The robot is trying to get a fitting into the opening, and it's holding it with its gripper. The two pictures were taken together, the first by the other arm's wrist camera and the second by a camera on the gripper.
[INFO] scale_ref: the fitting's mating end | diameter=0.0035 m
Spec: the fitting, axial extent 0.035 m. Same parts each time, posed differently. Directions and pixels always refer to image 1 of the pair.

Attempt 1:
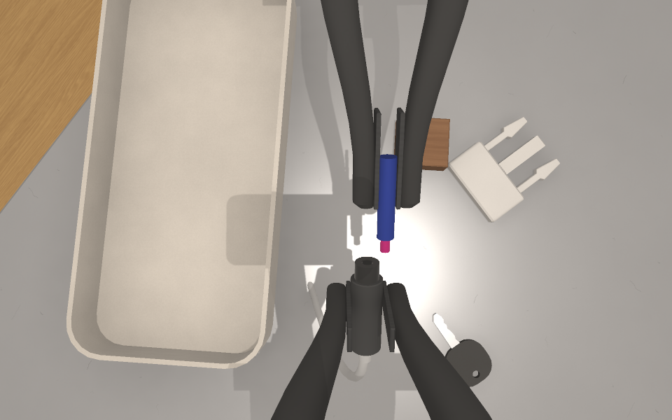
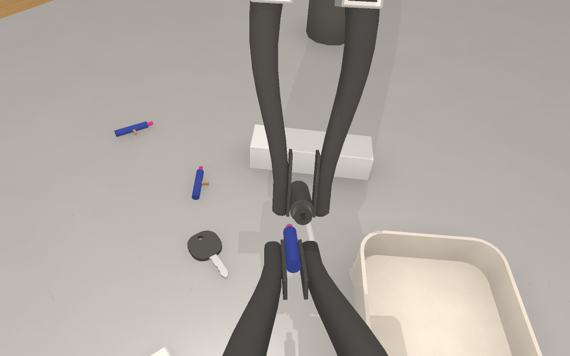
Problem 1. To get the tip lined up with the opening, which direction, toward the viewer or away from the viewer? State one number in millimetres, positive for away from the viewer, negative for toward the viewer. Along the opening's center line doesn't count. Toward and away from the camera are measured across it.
-5
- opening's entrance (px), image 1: (367, 262)
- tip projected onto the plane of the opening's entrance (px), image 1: (384, 256)
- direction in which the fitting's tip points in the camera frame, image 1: [0.00, 0.94, 0.35]

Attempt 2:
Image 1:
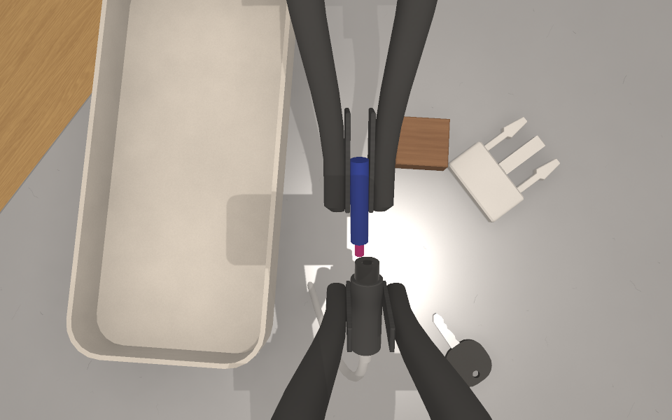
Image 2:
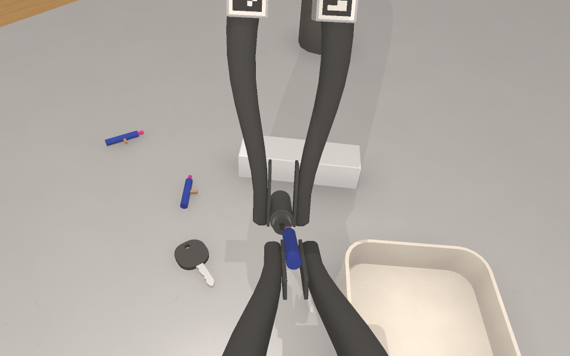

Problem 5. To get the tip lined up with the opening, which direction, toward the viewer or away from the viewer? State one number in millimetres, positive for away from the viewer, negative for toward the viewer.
0
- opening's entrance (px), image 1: (367, 262)
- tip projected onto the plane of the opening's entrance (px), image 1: (359, 261)
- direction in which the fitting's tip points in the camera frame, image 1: [0.02, 0.91, 0.42]

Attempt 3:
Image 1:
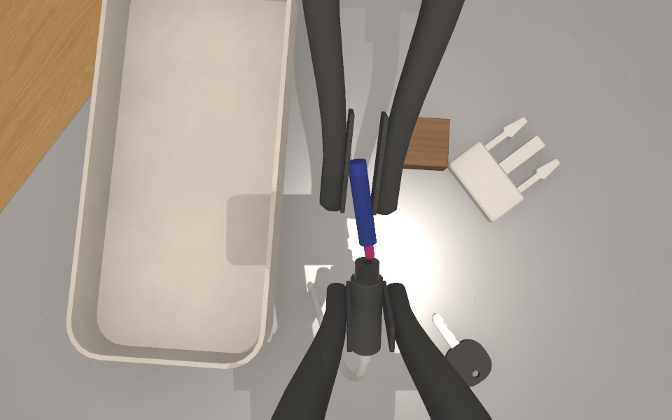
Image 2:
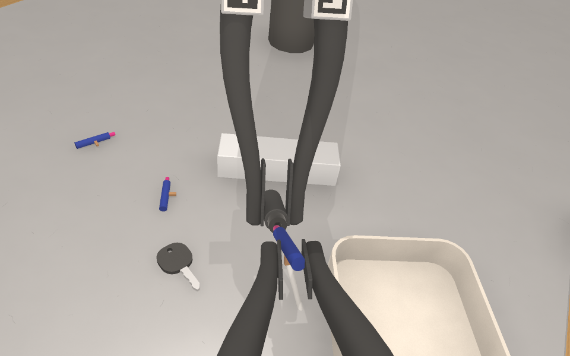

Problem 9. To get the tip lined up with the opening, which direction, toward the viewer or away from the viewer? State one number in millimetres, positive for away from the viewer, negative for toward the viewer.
0
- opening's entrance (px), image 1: (367, 262)
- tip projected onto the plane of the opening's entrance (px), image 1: (369, 261)
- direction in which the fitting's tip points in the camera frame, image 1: [0.15, 0.92, 0.37]

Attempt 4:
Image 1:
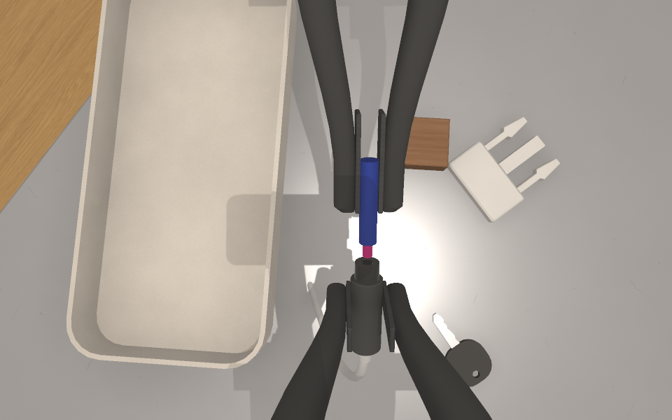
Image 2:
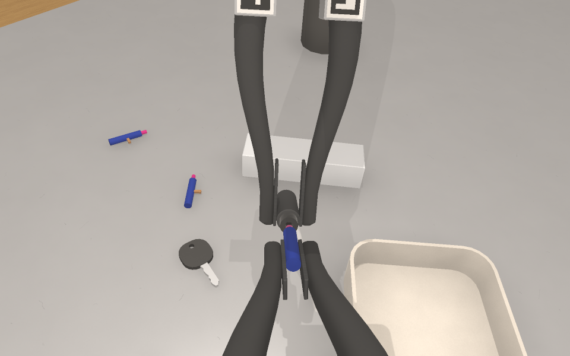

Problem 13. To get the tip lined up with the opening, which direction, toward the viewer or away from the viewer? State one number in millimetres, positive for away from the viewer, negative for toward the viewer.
0
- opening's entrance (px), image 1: (367, 262)
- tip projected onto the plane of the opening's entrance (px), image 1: (367, 262)
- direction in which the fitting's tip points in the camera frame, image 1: [0.00, 0.93, 0.37]

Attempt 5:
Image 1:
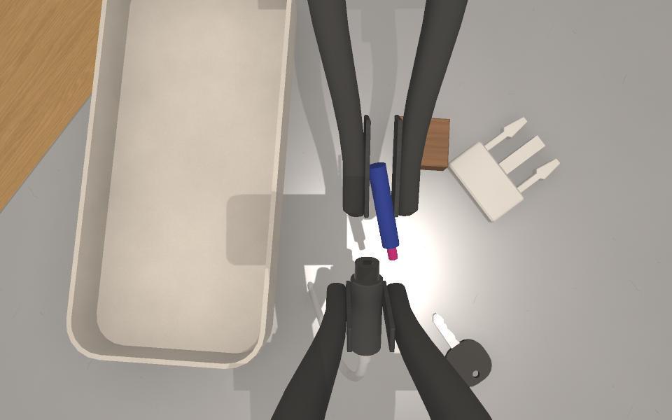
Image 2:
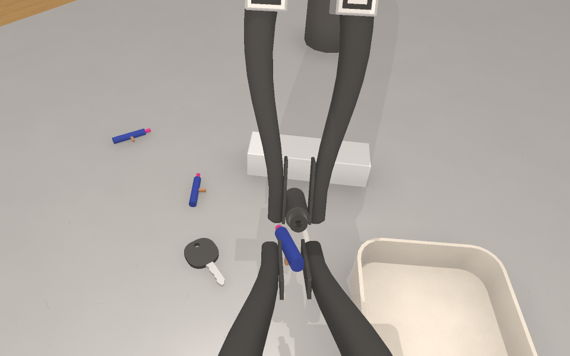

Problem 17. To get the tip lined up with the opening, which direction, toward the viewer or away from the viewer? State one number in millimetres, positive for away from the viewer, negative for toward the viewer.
-3
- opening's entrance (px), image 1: (367, 262)
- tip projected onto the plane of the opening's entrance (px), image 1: (393, 259)
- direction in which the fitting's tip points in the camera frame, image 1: [0.20, 0.91, 0.35]

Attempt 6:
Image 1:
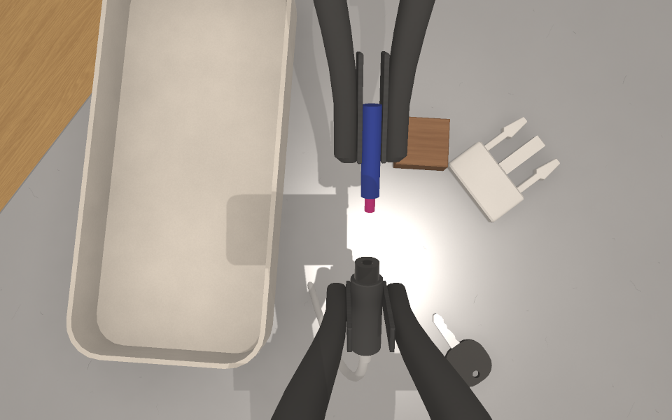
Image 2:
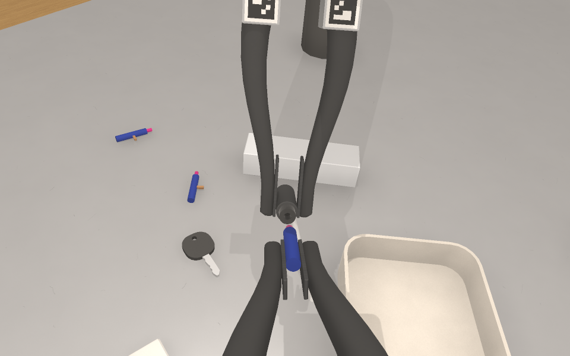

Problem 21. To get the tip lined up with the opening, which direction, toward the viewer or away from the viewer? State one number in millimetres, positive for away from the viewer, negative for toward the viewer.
3
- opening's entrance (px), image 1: (367, 262)
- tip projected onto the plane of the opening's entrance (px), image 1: (368, 265)
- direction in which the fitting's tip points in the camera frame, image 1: [0.00, 0.93, 0.37]
